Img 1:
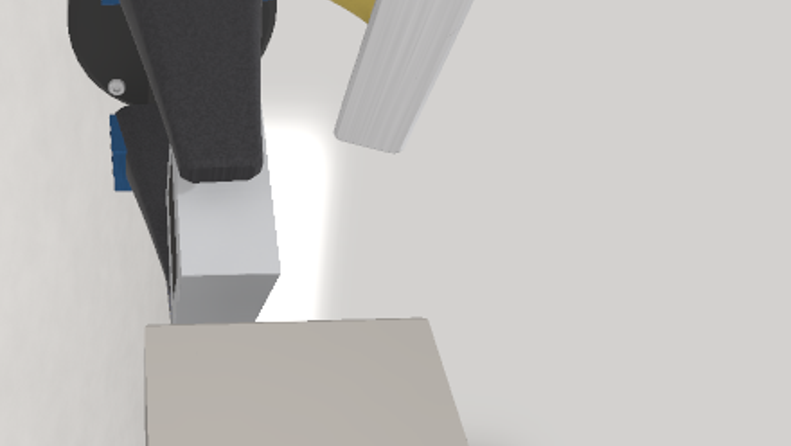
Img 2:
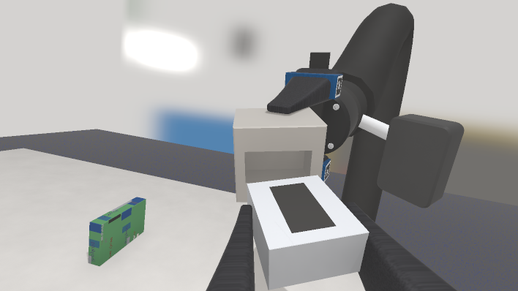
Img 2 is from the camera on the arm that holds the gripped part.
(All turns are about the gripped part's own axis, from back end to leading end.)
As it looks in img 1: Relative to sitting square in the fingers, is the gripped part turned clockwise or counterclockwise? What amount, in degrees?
0.0°

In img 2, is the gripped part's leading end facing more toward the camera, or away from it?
Away
